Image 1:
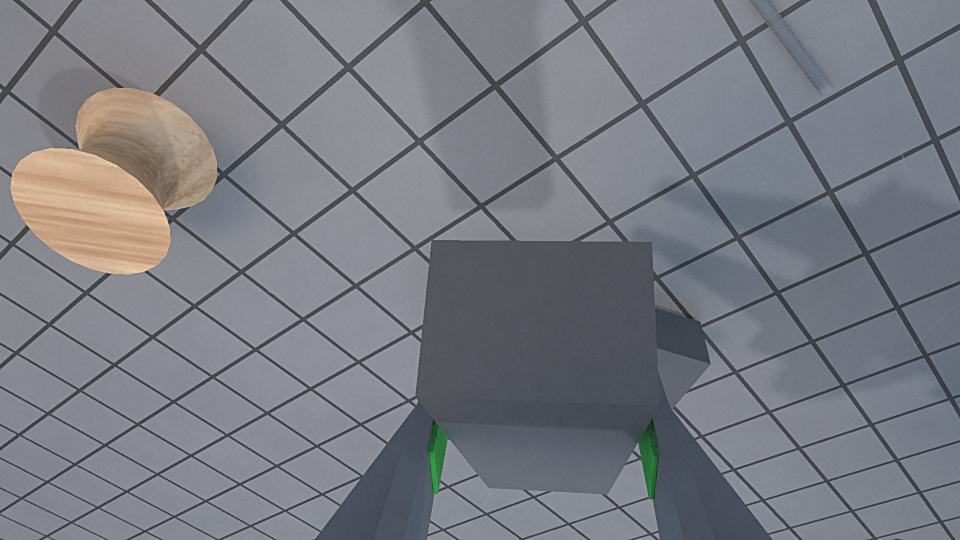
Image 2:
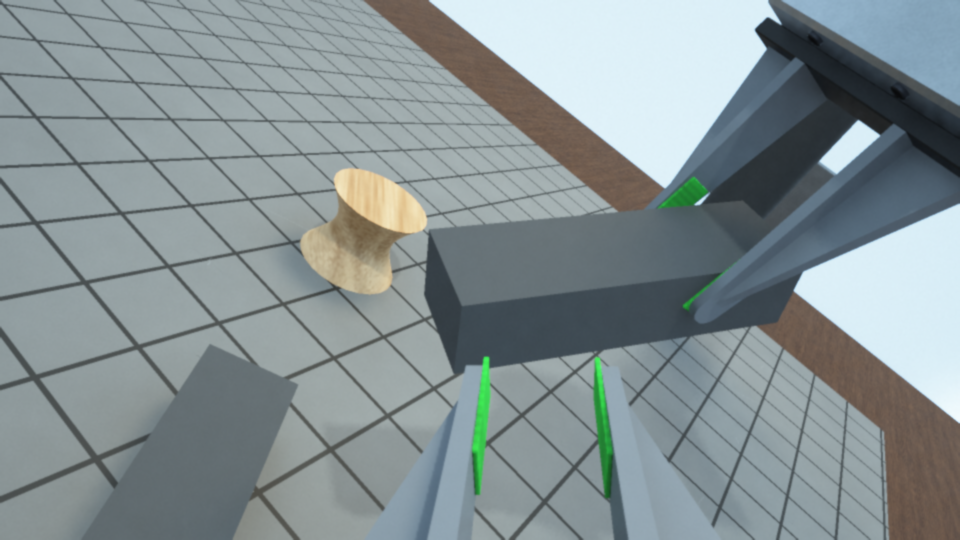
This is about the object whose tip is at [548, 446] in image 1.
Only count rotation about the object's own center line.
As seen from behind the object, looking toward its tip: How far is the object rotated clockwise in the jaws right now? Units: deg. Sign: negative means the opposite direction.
+2
